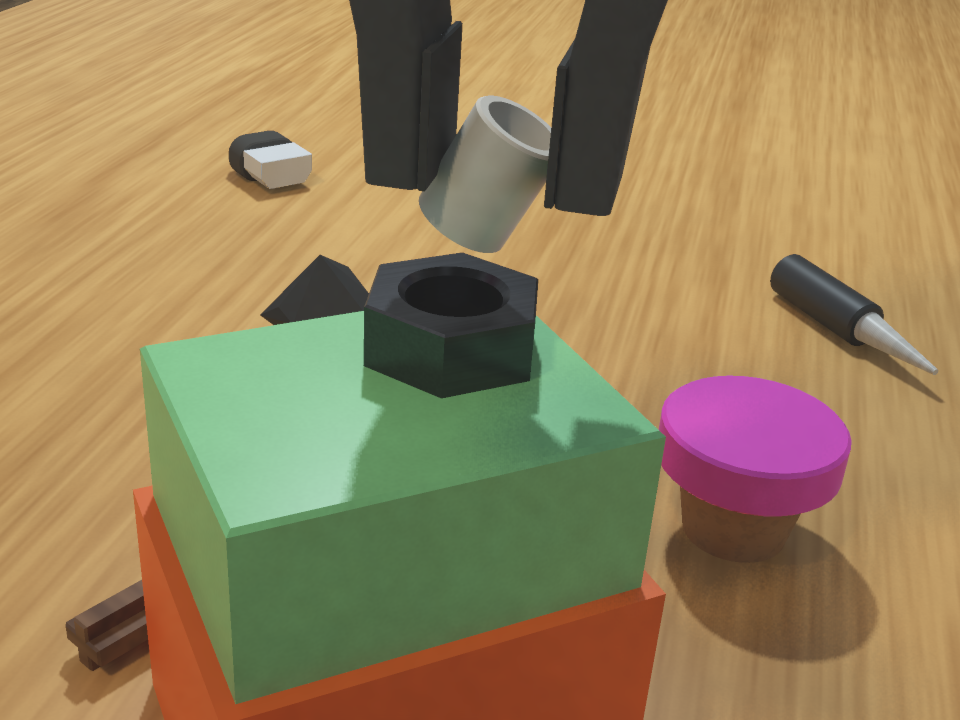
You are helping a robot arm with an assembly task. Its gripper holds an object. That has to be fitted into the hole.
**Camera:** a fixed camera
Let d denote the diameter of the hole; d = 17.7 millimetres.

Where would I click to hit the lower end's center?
(461, 220)
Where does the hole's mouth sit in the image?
(454, 290)
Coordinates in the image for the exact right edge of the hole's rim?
(503, 293)
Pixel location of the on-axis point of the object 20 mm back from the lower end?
(519, 129)
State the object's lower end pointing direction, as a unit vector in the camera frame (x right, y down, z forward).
[-0.49, 0.70, 0.52]
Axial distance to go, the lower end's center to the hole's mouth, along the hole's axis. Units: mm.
12 mm
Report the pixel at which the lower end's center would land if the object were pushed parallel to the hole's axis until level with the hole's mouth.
(458, 284)
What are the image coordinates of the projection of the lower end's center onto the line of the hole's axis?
(457, 226)
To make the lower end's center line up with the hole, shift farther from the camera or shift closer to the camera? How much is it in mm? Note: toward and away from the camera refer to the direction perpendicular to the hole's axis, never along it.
Closer, 3 mm
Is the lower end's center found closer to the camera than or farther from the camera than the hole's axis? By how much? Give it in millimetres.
Farther, 3 mm
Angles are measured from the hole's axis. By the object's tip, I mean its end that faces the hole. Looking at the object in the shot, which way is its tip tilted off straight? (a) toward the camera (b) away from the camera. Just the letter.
b
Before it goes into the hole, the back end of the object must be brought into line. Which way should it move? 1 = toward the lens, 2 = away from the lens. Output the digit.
2
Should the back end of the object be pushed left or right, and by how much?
Left, 26°
